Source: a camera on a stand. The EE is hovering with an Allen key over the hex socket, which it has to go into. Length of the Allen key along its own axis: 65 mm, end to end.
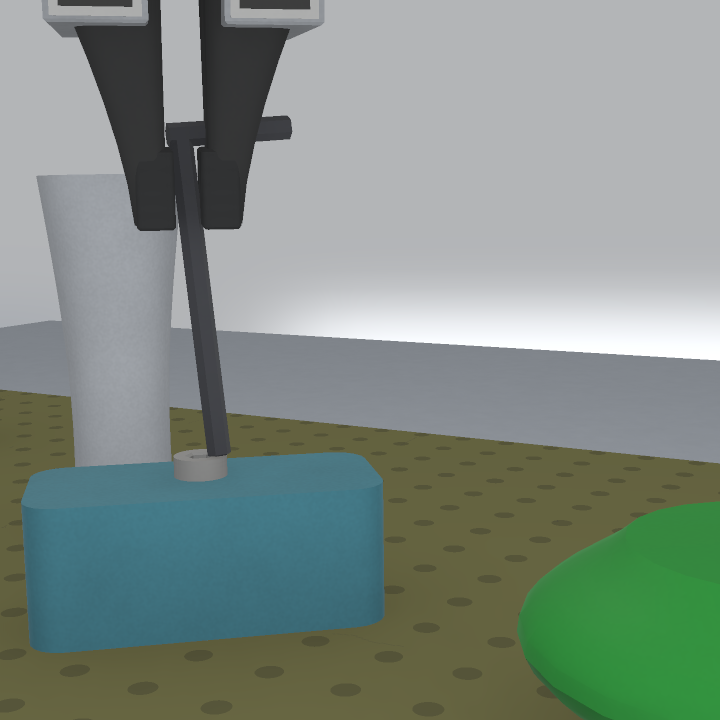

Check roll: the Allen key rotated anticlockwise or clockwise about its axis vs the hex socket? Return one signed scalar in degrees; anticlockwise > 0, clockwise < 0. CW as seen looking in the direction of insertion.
9

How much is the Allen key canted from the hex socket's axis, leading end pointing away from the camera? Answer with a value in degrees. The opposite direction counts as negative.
-4

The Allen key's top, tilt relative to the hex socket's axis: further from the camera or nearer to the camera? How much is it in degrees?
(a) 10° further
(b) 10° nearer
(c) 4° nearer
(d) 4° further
d

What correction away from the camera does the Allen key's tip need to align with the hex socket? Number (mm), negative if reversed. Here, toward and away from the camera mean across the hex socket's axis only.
2.2

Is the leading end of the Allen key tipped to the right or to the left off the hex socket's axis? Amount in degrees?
5° right

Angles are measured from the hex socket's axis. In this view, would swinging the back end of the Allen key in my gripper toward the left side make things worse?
Yes
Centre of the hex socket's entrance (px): (200, 455)
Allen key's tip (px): (219, 454)
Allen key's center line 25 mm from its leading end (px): (203, 328)
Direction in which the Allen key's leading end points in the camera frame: [0.11, 0.99, 0.09]
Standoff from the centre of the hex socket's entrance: 0.4 mm
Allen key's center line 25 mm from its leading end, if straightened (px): (215, 328)
